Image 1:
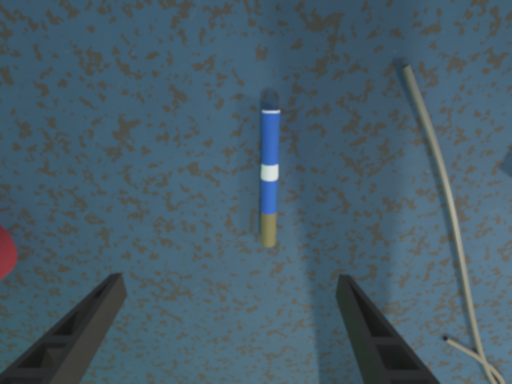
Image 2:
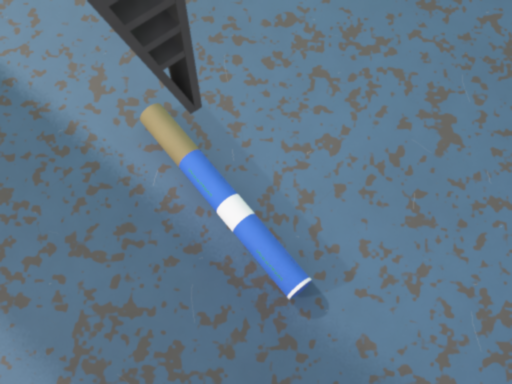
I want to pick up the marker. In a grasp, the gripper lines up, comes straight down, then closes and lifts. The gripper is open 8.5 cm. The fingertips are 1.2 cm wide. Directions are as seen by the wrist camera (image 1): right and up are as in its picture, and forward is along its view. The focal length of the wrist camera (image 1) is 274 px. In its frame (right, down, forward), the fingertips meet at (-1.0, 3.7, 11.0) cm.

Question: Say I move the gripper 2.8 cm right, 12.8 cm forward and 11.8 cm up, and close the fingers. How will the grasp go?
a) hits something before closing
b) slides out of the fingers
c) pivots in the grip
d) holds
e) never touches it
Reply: e

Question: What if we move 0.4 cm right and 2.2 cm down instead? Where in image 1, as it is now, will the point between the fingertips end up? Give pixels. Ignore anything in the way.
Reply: (241, 341)

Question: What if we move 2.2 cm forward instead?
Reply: (235, 269)

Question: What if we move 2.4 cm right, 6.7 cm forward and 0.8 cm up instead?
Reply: (277, 237)

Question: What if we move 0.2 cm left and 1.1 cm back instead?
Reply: (221, 295)
